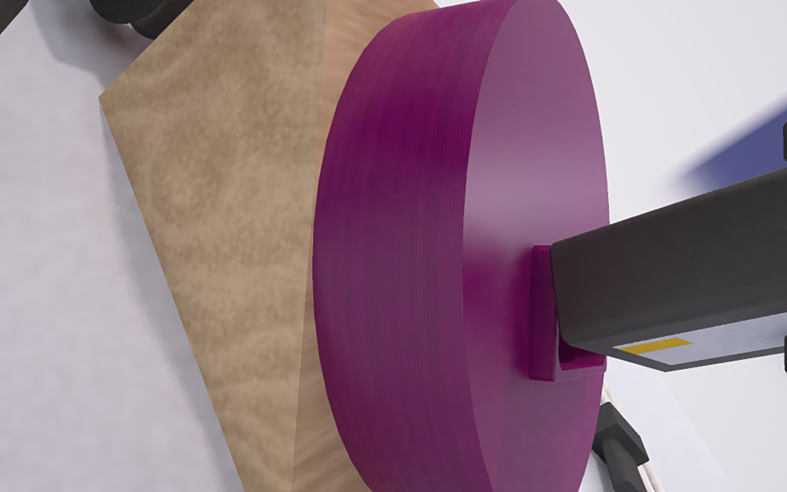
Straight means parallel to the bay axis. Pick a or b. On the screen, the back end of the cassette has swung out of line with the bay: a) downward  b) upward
b
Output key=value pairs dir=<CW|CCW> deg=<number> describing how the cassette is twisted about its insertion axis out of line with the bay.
dir=CW deg=9
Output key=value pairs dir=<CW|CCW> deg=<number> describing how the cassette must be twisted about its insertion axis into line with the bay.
dir=CCW deg=9
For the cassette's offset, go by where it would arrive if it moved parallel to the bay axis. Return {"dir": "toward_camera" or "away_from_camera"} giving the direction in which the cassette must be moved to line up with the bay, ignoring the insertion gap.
{"dir": "away_from_camera"}
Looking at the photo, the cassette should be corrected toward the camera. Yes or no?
No
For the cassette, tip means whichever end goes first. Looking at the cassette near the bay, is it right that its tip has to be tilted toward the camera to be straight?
Yes
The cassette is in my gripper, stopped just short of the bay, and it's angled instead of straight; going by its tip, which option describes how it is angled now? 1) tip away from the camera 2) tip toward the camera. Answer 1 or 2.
1
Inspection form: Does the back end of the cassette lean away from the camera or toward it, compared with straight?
The back end leans 15° toward the camera.
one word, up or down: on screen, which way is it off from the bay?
up
